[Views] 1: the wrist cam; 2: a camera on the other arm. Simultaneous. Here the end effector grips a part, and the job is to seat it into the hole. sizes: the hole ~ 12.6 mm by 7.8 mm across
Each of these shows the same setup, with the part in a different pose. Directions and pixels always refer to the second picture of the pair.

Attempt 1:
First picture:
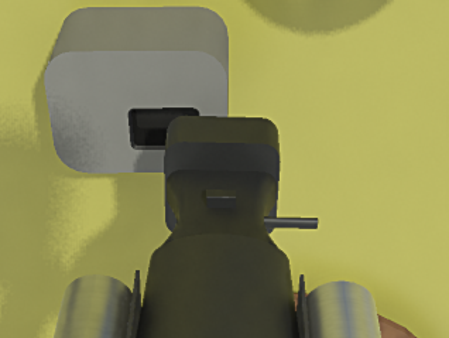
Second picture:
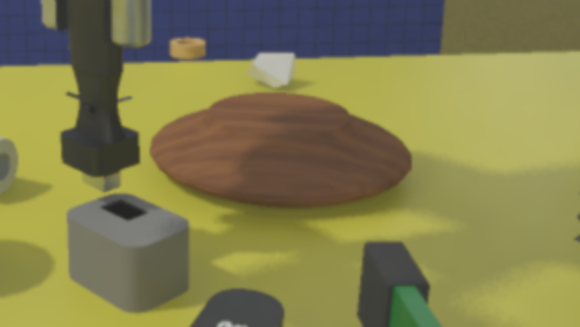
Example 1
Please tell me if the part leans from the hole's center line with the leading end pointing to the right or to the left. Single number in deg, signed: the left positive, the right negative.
-1

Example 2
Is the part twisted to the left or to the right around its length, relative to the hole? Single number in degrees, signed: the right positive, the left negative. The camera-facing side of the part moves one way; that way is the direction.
-2

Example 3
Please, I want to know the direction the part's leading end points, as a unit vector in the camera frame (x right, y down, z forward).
[0.04, 0.97, 0.26]

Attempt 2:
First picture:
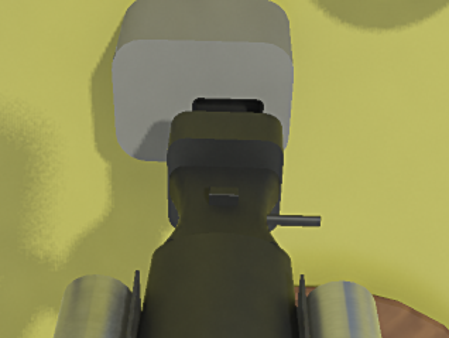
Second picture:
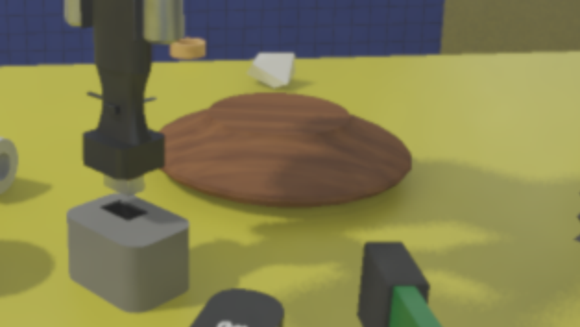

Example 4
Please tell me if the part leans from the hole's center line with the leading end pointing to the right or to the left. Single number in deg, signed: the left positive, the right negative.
0

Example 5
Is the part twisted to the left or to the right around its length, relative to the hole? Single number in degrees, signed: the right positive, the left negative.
0

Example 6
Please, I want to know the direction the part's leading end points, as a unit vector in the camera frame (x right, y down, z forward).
[0.01, 0.97, 0.25]

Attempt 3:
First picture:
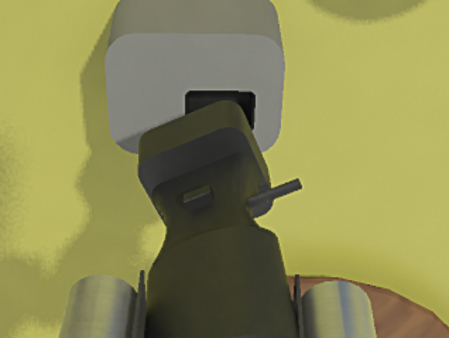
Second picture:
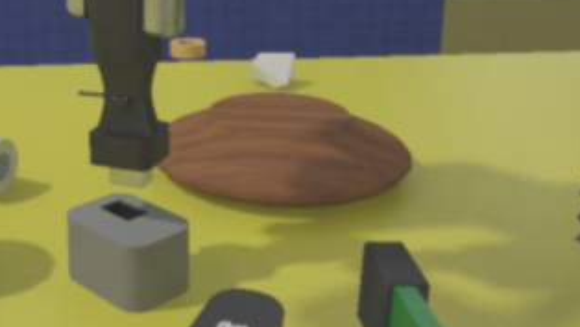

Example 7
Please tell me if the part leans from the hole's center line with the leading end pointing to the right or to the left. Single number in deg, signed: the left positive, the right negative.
-1

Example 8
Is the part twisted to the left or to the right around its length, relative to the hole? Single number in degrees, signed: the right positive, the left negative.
24

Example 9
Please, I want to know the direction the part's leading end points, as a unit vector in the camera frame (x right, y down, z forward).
[0.04, 0.97, 0.22]

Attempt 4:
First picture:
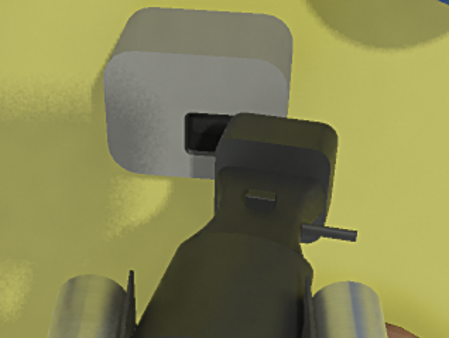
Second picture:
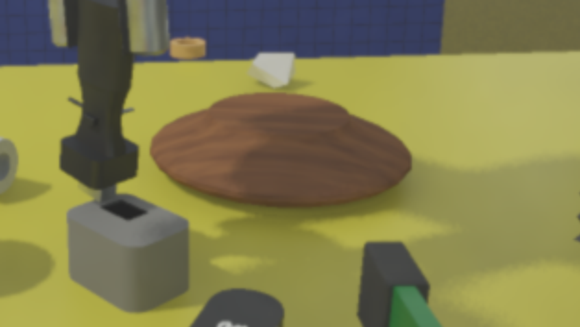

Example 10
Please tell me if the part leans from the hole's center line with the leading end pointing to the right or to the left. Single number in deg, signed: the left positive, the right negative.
4

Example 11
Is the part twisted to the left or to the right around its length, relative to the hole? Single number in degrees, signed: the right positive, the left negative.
0

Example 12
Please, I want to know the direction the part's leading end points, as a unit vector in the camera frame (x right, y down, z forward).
[-0.06, 0.94, 0.34]

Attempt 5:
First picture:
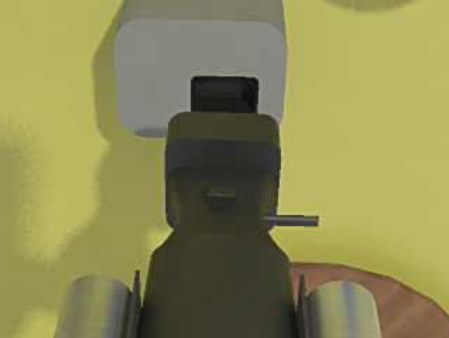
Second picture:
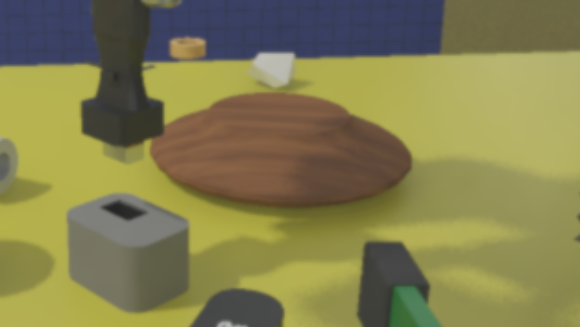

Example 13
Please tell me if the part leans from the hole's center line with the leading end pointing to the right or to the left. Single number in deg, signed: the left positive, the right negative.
0

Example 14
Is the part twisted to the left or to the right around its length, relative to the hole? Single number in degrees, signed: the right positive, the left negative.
0

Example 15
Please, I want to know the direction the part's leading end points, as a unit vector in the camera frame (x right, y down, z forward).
[0.02, 0.97, 0.25]
